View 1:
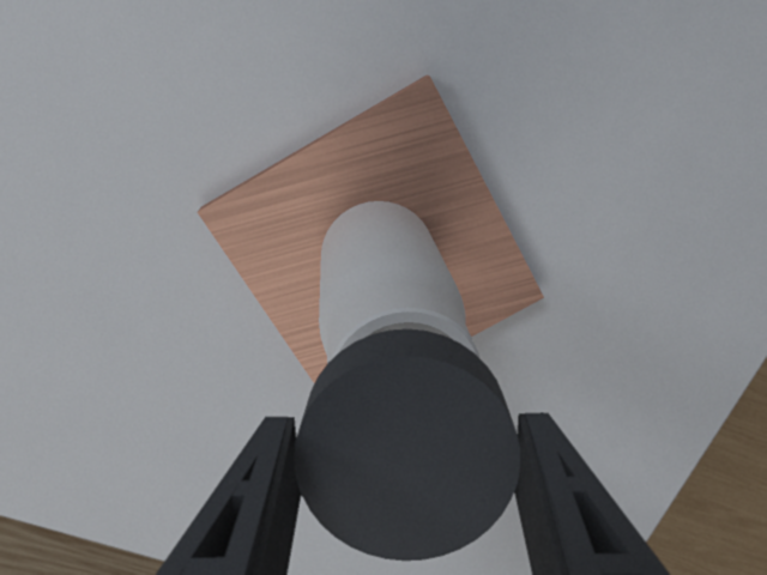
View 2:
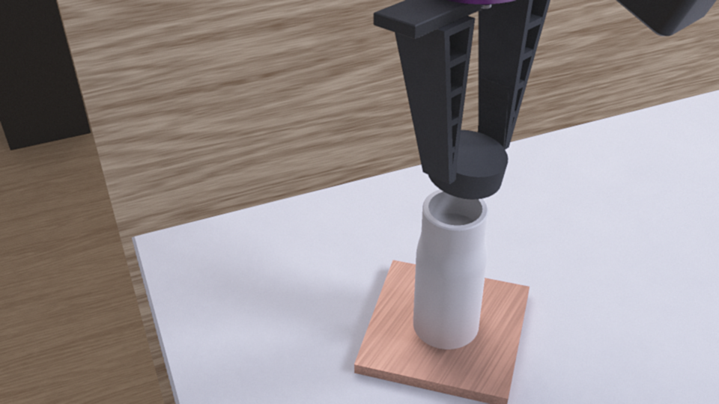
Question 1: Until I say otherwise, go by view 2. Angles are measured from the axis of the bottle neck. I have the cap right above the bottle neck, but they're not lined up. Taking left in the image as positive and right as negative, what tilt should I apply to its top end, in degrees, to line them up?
7°

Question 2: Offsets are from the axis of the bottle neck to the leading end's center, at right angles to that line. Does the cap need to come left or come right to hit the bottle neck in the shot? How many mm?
Left, 3.1 mm
